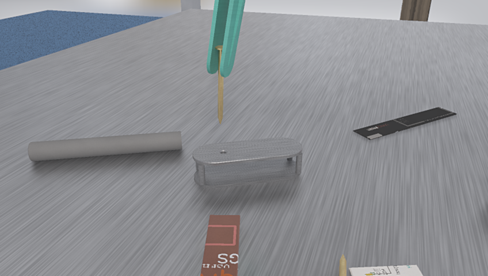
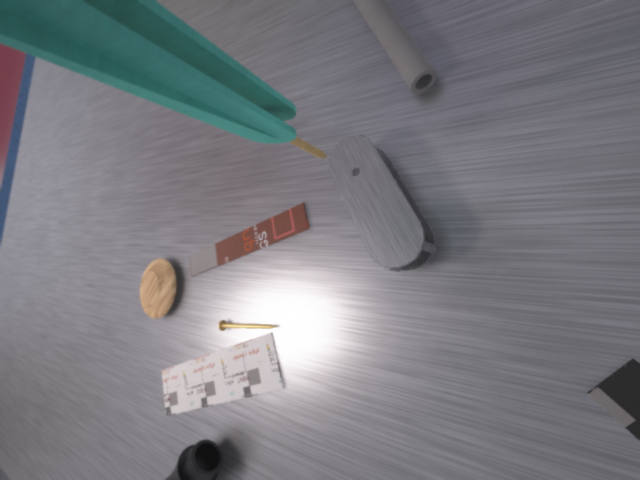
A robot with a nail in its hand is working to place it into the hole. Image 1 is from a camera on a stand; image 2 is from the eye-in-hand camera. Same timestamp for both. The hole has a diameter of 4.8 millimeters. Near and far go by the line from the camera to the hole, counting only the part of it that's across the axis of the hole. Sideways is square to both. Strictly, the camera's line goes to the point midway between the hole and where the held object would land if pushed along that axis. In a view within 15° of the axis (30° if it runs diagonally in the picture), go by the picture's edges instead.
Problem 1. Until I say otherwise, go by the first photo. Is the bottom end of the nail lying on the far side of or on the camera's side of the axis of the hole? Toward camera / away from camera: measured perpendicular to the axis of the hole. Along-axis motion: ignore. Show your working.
The first photo: tip at (220, 124), hole at (223, 151)
The second photo: tip at (326, 157), hole at (355, 171)
Let g be the gap along the axis, d the offset away from the first photo's camera, and s the offset to the right in the first photo
s ≈ -1.9 mm
In the first photo it looks 21.6 mm out along the axis: 0.89 g + 0.46 d = 21.6
In the second photo it looks 2.3 mm across the axis (down is positive): -0.84 d + 0.54 s = 2.3
Solving: g = 26.3 mm, d = -4.0 mm
So: Camera's side
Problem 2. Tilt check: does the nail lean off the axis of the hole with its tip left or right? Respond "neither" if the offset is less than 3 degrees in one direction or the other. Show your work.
Tip at (220, 124)
50 mm back along its center line: (221, 61)
If it were straight, that would be at (218, 60)
The difference has a component of 2.5 px right
At about 1.39 px/mm, that's 2.5 / 1.39 = 1.8 mm
Its back end leans asin(1.8 / 50) = 2° that way, so its tip points left
So: neither
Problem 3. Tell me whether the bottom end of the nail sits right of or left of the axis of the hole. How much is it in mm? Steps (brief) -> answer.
Tip at (220, 124), hole at (223, 151)
Gap along the axis ≈ 26.4 mm
Pushed straight in, it lands at (221, 154)
Its miss has a component of 2.3 px left
Scale that way ≈ 1.24 px/mm
Offset = 2.3 / 1.24 = 1.9 mm
So: Left, 1.9 mm
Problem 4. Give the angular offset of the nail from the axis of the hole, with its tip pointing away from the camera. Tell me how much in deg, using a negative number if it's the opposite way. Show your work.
If it were straight, the nail would be seen about 66° from end-on
It's seen about 65° from end-on
Its back end leans 66 - 65 = 1° towards the camera, so its tip points away from the camera
So: 1
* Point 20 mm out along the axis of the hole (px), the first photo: (222, 129)
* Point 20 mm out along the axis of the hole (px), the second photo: (339, 160)
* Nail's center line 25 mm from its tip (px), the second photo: (300, 143)
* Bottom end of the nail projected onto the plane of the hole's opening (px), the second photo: (349, 171)
